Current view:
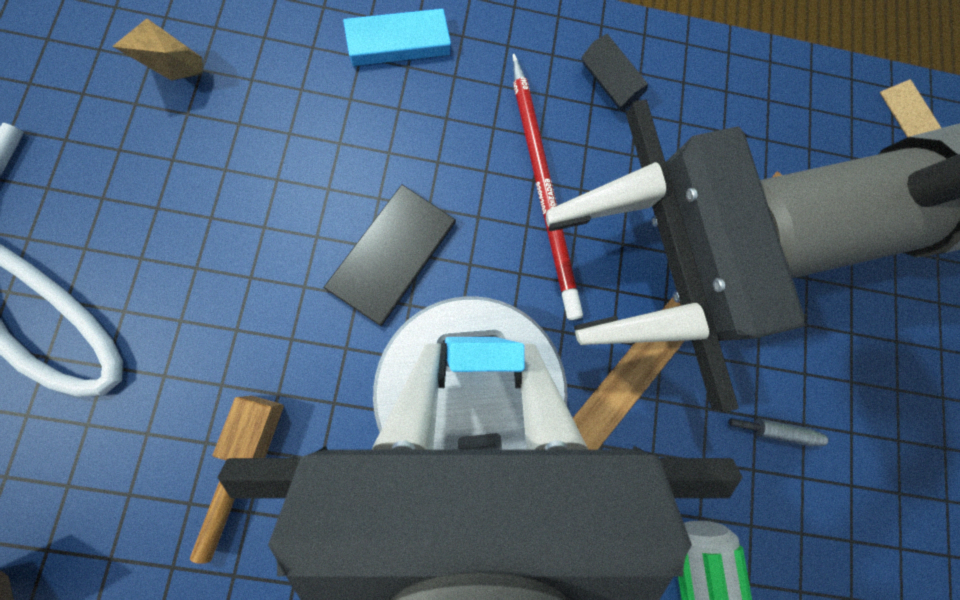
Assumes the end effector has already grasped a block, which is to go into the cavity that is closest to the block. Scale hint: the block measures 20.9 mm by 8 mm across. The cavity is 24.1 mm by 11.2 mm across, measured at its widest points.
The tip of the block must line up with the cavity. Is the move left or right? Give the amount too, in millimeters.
0 mm
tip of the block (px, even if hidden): (472, 347)
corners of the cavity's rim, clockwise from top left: (440, 338), (500, 334), (503, 361), (442, 367)
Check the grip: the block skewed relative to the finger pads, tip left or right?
left
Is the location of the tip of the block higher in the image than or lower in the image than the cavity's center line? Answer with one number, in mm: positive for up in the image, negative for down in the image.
+1
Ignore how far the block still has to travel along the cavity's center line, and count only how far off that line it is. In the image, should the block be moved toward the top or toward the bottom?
Bottom
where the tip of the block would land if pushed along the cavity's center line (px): (471, 347)
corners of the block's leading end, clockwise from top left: (446, 338), (497, 338), (497, 356), (446, 356)
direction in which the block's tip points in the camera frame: [-0.11, 0.05, 0.99]
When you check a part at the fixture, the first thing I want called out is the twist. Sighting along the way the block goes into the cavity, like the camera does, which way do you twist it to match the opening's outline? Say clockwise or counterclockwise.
counterclockwise
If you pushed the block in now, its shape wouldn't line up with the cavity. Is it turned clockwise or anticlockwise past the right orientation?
It's turned clockwise past it.
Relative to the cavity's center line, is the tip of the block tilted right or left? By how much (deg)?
1° left
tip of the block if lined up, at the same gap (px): (472, 349)
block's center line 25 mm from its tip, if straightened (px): (477, 342)
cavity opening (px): (471, 350)
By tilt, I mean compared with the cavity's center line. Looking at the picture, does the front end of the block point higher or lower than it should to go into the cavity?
higher
